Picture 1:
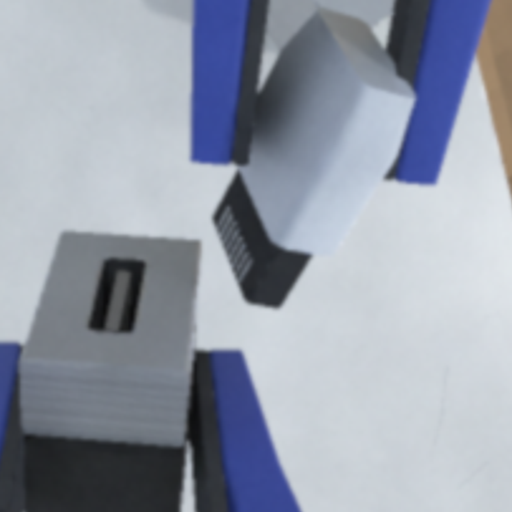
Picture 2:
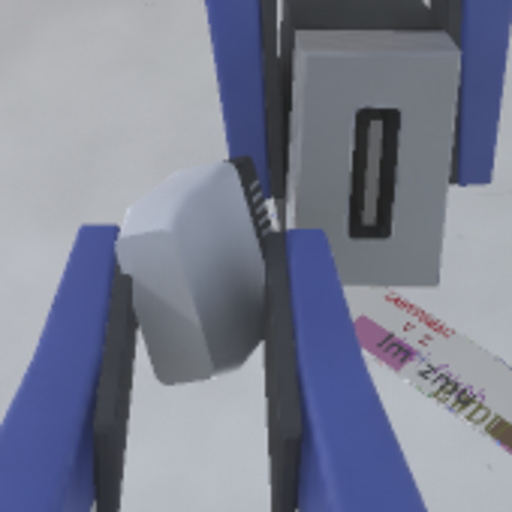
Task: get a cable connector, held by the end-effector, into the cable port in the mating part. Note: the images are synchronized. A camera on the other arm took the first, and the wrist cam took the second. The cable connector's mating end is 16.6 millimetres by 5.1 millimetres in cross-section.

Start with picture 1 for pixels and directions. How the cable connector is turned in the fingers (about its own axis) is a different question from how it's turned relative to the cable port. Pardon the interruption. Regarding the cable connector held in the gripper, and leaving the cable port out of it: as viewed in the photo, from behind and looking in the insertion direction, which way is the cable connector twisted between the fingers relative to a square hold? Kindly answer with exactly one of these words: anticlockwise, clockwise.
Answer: anticlockwise
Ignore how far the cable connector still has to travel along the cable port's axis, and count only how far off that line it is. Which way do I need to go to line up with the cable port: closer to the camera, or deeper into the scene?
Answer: Closer to the camera.
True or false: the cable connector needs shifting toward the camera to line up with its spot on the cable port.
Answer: True
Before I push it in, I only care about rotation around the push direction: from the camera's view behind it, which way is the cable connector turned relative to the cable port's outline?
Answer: Counterclockwise
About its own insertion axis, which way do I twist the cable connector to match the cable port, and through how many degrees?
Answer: Clockwise, through 19.2 degrees.
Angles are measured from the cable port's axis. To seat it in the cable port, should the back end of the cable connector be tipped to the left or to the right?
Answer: left
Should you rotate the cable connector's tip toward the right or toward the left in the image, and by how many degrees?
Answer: Toward the right, 20.8°
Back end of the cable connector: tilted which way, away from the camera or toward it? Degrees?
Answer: Toward the camera, 4.4°
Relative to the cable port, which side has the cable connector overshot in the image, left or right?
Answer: Right
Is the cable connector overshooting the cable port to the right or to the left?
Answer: right
